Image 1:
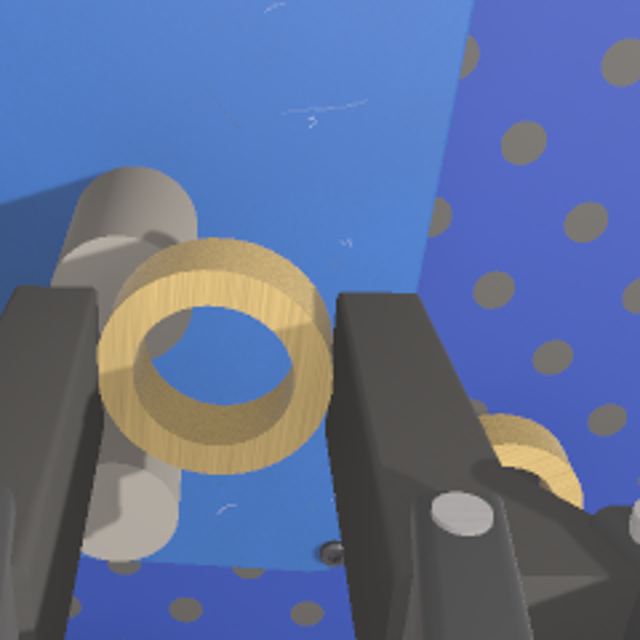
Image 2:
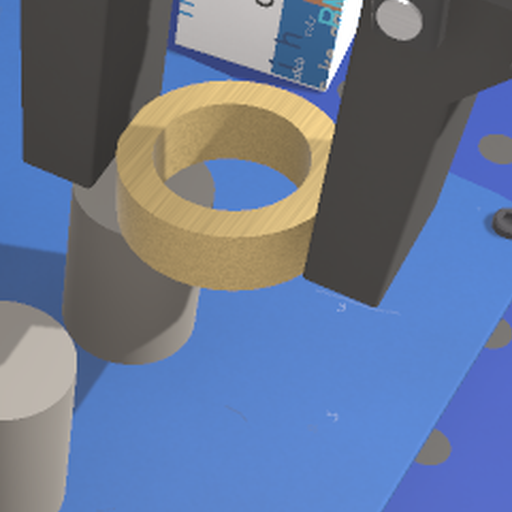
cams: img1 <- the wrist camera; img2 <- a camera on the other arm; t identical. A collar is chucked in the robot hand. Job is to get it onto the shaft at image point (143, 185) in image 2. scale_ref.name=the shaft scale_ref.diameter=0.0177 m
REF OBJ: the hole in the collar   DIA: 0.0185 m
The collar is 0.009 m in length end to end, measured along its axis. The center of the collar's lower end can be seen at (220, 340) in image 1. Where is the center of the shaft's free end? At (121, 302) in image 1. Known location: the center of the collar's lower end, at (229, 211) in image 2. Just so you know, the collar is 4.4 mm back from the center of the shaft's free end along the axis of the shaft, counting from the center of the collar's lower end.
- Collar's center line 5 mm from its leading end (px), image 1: (216, 361)
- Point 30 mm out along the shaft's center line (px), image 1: (93, 441)
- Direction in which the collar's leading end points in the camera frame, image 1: [0.10, -0.53, 0.84]
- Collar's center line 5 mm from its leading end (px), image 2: (230, 180)
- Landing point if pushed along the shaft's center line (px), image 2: (225, 236)
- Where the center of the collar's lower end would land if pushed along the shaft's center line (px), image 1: (220, 323)

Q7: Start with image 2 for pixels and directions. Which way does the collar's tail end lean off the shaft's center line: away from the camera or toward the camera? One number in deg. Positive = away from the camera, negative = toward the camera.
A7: +2

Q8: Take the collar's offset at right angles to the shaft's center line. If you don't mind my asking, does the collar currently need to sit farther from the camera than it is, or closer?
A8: farther

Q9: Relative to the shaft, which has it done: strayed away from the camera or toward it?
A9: toward

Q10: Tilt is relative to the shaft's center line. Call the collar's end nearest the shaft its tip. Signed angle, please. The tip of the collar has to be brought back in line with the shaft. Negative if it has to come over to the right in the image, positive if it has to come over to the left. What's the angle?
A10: 5°

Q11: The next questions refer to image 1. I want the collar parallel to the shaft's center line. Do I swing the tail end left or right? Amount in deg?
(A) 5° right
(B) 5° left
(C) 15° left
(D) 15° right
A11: A
